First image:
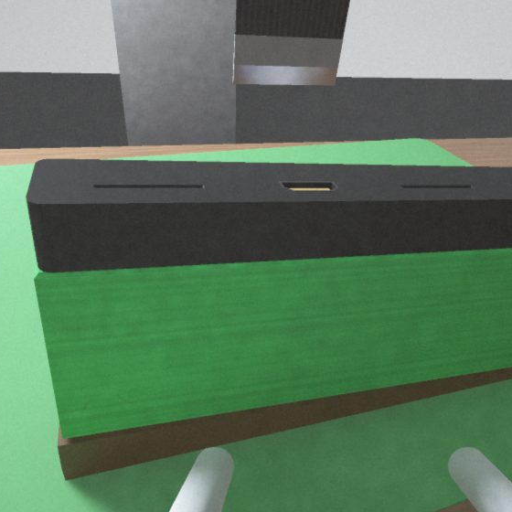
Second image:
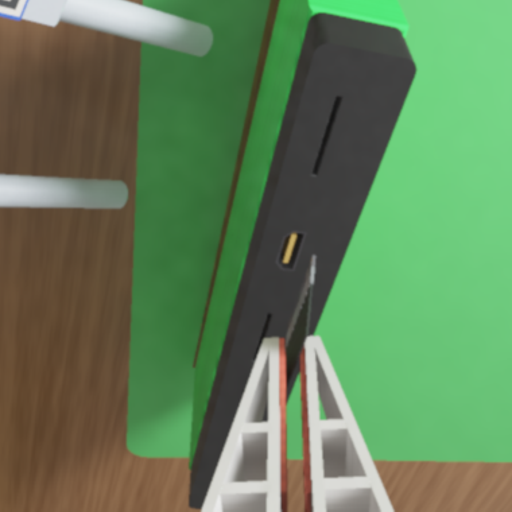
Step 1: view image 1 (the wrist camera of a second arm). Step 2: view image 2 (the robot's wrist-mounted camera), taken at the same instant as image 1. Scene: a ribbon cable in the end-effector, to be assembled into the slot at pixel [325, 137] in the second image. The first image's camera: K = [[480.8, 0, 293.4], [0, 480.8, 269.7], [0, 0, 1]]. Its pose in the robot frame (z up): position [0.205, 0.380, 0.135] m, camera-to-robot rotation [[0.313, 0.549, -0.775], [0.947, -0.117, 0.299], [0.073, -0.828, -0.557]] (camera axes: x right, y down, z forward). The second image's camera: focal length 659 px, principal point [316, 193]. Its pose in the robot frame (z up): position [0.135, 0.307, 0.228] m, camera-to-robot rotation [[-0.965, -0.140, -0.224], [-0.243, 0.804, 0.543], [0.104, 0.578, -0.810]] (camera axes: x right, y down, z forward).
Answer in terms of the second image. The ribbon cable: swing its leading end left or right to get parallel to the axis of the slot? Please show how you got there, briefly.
Leading end at [301, 290]
20 mm back along its center line: [294, 351]
If it were straight, that would be at [307, 357]
The difference has a component of 11.6 px left
At about 4.51 px/mm, that's 11.6 / 4.51 = 2.6 mm
Its back end leans asin(2.6 / 20) = 7° that way, so its leading end points right
Answer: Left
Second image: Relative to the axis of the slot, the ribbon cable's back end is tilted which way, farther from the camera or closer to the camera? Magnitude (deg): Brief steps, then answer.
Leading end at [301, 290]
20 mm back along its center line: [294, 351]
If it were straight, that would be at [307, 357]
The difference has a component of 6.6 px closer to the camera
At about 2.78 px/mm, that's 6.6 / 2.78 = 2.4 mm
Its back end leans asin(2.4 / 20) = 7° that way, so its leading end points farther from the camera
Answer: Closer, 7°
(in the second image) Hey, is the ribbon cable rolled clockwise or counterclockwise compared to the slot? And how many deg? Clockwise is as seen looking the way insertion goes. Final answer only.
Clockwise, 2°
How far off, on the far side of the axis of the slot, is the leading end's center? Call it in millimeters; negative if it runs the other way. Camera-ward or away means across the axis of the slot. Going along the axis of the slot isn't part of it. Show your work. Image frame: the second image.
The second image: leading end at [301, 290], slot at [325, 137]
The first image: leading end at [285, 84], slot at [150, 186]
Let g be the gap along the axis, d the offset away from the second image's camera, and s the offset to the right in the second image
s ≈ -10.8 mm
In the second image it looks 36.0 mm out along the axis: 0.57 g + 0.82 d + 0.05 s = 36.0
In the first image it looks 23.3 mm out along the axis: 0.91 g + 0.16 d + 0.37 s = 23.3
Solving: g = 25.2 mm, d = 27.0 mm
Answer: +27.0
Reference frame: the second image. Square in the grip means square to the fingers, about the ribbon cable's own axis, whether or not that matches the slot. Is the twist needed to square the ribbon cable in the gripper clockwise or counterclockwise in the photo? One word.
counterclockwise
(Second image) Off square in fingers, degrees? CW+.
+16°
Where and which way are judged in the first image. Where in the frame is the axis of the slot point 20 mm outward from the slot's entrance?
[149, 97]
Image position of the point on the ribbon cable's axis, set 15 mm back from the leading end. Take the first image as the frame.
[293, 10]
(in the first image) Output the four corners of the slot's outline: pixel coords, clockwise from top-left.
[94, 185], [202, 185], [203, 187], [94, 187]
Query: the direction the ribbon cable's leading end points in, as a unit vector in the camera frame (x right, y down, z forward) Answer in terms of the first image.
[-0.12, 0.73, 0.67]
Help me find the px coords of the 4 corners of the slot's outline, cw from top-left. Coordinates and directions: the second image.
[336, 96], [341, 97], [316, 175], [311, 175]
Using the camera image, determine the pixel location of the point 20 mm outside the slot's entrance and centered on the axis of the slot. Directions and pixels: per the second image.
[334, 188]
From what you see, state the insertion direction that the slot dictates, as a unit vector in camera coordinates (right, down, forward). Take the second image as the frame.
[-0.09, -0.63, 0.77]
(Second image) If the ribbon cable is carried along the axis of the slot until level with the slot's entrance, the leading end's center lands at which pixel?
[295, 223]
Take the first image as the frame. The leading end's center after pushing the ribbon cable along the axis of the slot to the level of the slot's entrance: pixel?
[272, 188]
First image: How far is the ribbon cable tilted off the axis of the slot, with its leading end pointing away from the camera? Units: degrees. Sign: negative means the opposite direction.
+10
